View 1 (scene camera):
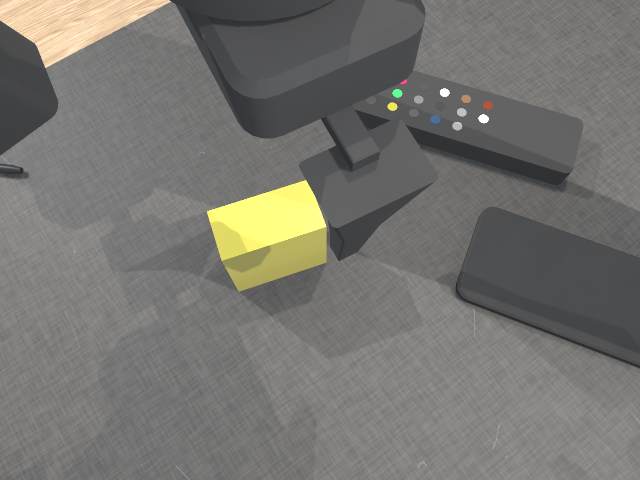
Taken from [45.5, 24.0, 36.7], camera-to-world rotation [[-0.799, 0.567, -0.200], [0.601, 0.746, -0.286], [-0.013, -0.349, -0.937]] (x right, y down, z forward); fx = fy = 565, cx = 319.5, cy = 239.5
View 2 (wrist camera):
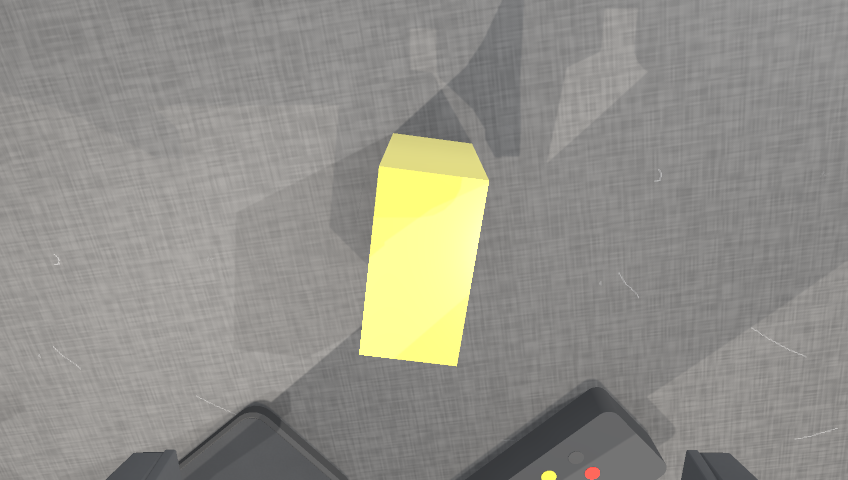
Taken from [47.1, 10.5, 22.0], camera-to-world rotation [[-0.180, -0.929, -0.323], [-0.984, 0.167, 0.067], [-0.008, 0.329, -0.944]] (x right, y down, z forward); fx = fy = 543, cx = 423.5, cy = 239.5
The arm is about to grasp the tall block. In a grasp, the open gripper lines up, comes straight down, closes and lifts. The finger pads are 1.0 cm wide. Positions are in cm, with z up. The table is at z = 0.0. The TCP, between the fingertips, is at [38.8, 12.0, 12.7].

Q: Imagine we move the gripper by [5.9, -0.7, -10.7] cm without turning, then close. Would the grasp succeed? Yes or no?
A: No

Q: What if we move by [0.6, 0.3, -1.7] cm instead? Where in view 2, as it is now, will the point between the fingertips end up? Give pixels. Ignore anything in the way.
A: [411, 397]

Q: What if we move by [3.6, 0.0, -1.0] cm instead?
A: [399, 297]

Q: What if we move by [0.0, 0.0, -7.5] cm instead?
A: [429, 310]

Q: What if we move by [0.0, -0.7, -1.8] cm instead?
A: [459, 410]

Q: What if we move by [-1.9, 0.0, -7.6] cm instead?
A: [438, 354]

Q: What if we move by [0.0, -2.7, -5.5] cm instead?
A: [516, 324]
